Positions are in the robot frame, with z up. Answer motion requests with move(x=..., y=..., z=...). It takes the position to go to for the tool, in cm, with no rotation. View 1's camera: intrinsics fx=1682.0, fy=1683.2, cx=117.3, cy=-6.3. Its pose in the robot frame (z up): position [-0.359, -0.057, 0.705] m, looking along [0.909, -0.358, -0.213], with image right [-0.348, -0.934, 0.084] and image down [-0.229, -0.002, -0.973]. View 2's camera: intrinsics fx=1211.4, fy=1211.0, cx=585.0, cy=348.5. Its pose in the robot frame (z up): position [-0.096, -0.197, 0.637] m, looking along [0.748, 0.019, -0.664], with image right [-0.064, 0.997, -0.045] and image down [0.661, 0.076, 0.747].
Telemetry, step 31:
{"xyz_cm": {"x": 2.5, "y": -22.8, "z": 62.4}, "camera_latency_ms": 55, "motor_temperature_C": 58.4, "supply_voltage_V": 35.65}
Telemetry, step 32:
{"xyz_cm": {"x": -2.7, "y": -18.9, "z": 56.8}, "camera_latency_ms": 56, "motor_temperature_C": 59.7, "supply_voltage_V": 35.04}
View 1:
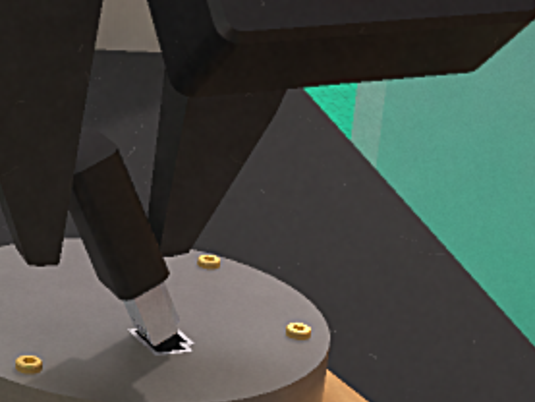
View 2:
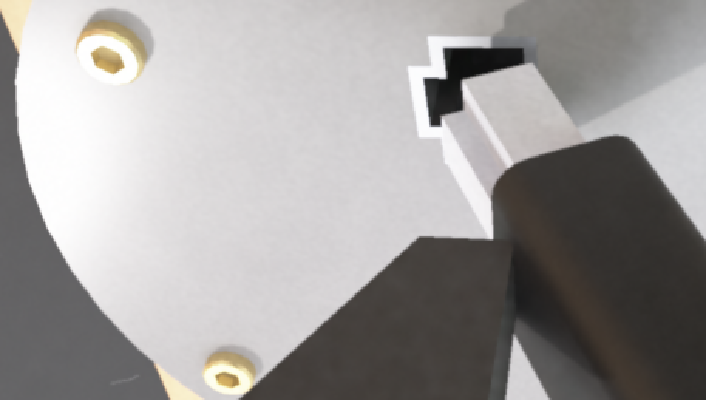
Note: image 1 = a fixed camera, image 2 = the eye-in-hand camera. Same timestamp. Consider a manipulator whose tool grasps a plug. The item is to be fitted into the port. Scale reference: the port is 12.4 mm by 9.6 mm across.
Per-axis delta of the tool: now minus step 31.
{"x": -5.2, "y": 3.9, "z": -5.6}
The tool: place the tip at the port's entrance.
move(x=-2.7, y=-19.0, z=56.5)
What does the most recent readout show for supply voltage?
35.04 V
